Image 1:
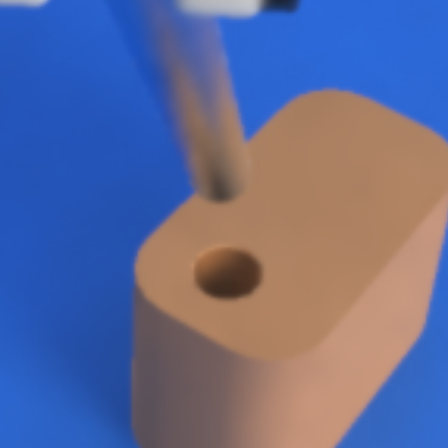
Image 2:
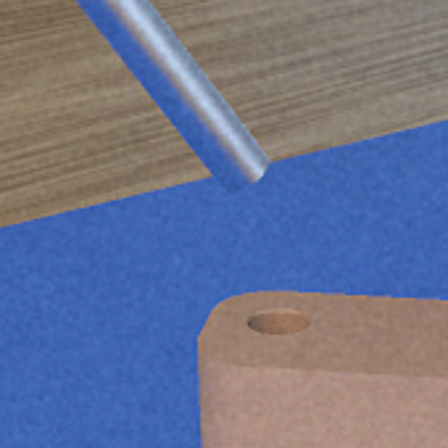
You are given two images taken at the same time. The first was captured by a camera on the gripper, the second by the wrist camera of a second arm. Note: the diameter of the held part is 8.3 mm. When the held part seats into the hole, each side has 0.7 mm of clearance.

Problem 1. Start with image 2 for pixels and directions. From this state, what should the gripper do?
Swing the held part's upper end 34 deg to the right and 10 deg away from the viewer, pivoting on its tip. Move the held part 4 mm to the right. Then slide it straight in.
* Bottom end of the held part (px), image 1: (219, 171)
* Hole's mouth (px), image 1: (227, 271)
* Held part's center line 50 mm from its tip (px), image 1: (186, 76)
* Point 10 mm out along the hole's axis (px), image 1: (231, 223)
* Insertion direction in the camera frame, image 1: [-0.10, 0.76, 0.64]
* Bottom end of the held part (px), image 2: (247, 174)
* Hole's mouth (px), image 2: (278, 321)
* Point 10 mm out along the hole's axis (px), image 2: (277, 261)
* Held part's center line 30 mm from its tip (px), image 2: (124, 16)
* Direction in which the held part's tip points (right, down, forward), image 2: [0.50, 0.65, 0.57]
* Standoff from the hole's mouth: 24 mm
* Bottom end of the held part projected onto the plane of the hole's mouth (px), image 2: (250, 320)
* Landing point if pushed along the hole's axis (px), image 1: (211, 291)
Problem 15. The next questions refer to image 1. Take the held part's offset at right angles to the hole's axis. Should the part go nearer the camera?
No
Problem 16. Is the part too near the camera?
Yes
